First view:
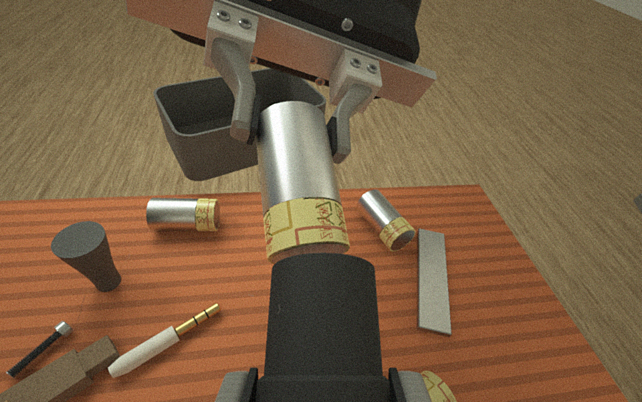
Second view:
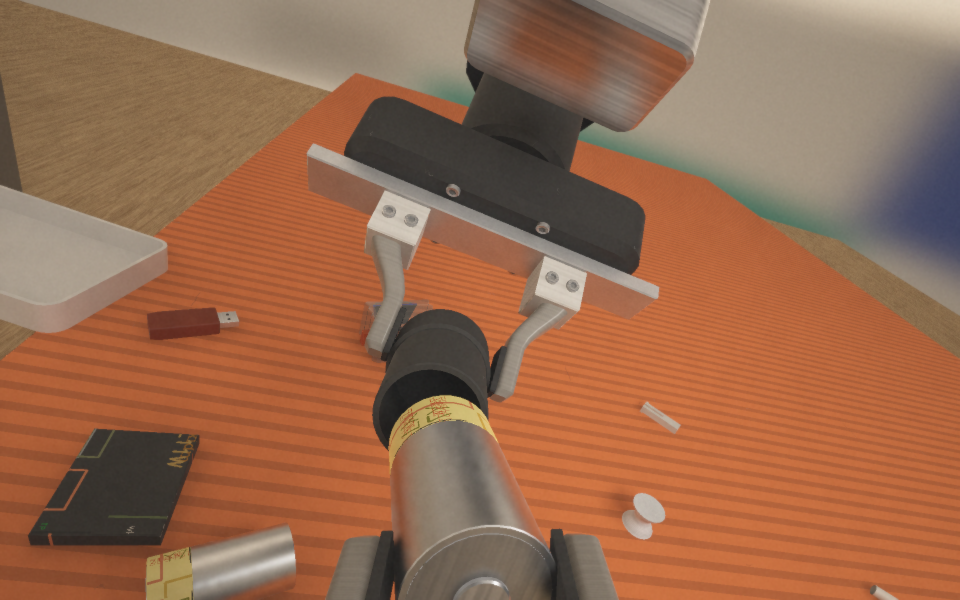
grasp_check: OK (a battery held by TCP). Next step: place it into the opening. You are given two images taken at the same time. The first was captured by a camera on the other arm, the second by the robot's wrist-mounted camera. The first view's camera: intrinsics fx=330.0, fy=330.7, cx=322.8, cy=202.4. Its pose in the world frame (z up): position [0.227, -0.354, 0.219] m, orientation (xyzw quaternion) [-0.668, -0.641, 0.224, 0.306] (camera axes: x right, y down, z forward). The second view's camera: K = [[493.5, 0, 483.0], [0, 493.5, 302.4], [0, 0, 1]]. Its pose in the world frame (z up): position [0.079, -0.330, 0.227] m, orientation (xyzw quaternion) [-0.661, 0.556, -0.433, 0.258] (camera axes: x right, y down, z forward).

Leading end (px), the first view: [309, 255]
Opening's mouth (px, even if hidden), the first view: [323, 269]
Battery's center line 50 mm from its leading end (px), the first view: [290, 124]
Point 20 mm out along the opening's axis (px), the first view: [323, 209]
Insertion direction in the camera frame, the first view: [0.00, 0.88, -0.48]
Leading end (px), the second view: [441, 443]
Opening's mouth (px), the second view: [430, 417]
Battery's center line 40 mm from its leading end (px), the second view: [469, 555]
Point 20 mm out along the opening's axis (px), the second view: [423, 460]
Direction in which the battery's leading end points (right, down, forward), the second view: [-0.20, -0.22, 0.95]
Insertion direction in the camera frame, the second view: [-0.02, -0.25, 0.97]
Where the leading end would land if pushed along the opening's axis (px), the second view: [442, 432]
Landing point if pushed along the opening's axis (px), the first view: [308, 272]

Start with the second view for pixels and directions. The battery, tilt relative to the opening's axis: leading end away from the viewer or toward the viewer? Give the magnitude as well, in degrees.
Away, 3°

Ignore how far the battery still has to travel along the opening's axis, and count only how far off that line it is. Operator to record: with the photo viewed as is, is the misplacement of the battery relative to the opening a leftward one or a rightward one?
Rightward

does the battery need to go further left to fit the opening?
yes

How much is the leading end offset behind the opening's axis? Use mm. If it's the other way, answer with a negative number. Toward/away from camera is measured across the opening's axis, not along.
+3.8

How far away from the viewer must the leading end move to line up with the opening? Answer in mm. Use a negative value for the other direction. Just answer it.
-3.8

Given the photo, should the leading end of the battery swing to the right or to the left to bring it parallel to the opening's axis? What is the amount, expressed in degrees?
Right, 10°

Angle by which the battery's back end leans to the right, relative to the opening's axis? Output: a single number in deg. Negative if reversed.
+10

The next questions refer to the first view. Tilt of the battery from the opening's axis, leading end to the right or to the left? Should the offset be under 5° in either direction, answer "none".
Right

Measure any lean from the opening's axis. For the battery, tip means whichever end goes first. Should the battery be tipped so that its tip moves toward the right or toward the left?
Its tip should move toward the left.
